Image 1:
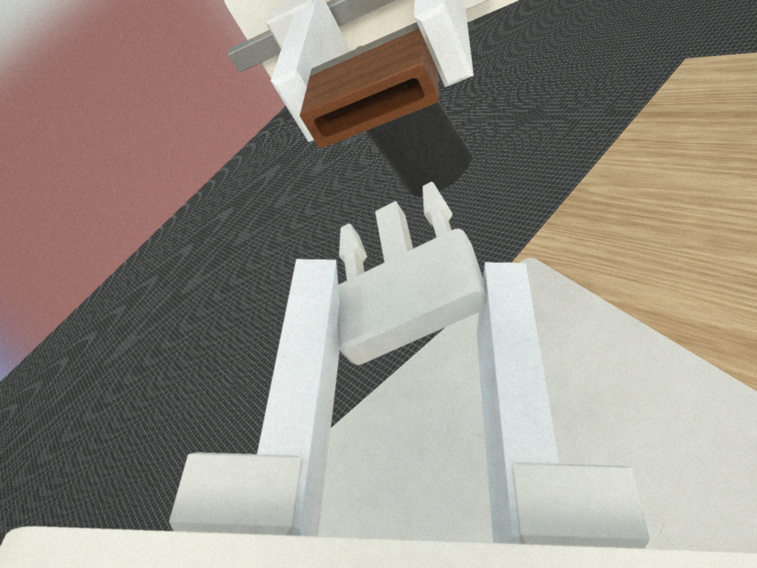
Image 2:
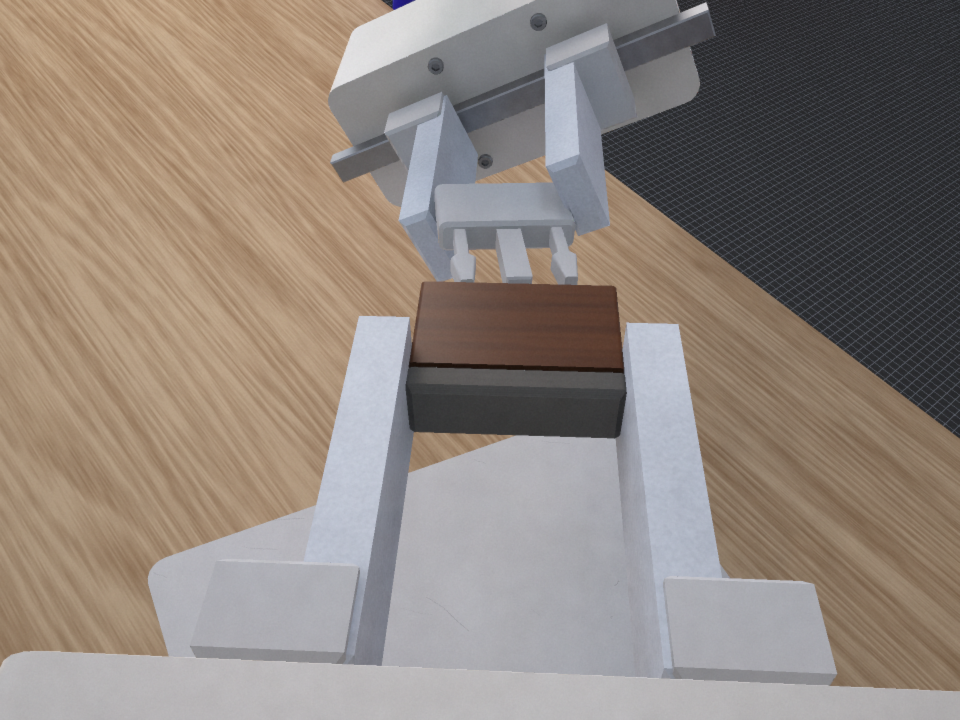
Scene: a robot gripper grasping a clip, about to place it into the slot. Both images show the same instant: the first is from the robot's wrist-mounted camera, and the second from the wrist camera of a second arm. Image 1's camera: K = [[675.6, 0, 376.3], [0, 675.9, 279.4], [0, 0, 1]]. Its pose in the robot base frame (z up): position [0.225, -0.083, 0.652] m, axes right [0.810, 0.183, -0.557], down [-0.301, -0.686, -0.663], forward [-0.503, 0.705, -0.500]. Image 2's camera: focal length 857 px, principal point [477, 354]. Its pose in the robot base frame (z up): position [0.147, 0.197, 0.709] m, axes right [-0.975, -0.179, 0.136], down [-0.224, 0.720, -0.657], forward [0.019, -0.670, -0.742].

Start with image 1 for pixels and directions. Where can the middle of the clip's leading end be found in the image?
[390, 212]
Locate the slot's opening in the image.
[368, 108]
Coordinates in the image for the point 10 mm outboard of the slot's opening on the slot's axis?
[366, 127]
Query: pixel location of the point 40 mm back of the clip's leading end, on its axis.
[413, 324]
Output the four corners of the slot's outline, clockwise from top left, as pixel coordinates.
[312, 119], [416, 76], [426, 97], [323, 138]
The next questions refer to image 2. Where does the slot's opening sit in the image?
[517, 306]
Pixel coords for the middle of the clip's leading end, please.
[519, 287]
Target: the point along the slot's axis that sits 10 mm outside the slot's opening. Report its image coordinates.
[518, 274]
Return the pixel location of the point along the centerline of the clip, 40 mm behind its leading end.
[498, 198]
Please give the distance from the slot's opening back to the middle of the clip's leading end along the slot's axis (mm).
26 mm
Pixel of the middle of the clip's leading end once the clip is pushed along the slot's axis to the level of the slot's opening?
[516, 367]
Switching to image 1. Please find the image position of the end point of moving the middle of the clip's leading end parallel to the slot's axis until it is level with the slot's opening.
[393, 156]
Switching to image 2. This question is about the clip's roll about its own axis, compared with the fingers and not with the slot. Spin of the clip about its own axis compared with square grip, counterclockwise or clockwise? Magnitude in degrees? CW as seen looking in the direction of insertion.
counterclockwise, 27 degrees
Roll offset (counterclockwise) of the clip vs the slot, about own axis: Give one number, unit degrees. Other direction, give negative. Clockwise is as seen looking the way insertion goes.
+3
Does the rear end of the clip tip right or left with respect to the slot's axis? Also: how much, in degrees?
left, 9 degrees
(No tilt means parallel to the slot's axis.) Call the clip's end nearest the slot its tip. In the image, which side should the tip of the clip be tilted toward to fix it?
Left
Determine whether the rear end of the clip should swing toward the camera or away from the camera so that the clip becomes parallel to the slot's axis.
toward
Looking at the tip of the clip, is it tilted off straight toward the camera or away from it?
Toward
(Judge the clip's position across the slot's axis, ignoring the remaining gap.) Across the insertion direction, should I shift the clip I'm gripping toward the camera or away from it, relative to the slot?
I should shift it toward the camera.
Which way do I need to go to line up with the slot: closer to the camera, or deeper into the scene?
Closer to the camera.
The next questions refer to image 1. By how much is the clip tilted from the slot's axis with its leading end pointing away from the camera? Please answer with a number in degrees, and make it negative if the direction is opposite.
+1
